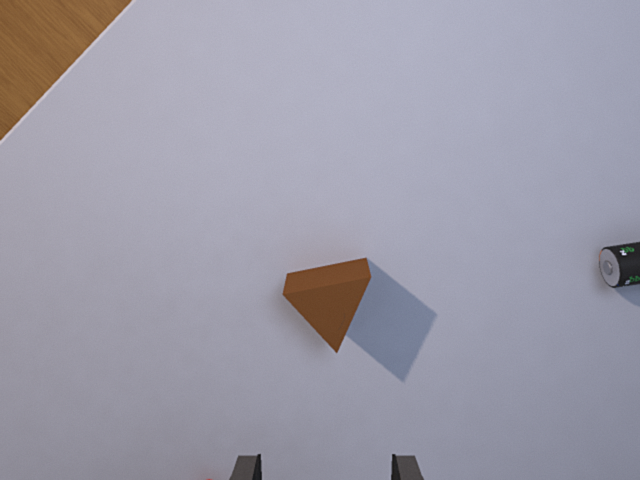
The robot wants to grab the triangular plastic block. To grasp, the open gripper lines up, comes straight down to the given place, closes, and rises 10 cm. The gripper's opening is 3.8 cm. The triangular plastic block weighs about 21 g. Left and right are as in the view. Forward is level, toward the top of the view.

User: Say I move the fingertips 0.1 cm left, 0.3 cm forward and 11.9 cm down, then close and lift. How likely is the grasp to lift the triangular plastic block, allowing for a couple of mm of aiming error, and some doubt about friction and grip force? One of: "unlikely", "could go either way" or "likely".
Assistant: could go either way

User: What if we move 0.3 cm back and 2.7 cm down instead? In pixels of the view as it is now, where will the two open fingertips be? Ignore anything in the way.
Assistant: (271, 426) and (381, 426)

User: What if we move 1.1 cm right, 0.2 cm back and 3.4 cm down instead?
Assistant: (302, 411) and (408, 411)

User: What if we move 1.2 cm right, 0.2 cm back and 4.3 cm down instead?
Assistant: (308, 398) and (409, 398)

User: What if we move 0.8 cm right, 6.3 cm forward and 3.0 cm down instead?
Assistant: (293, 240) and (413, 239)

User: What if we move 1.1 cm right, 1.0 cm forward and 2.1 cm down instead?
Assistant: (300, 403) and (416, 403)
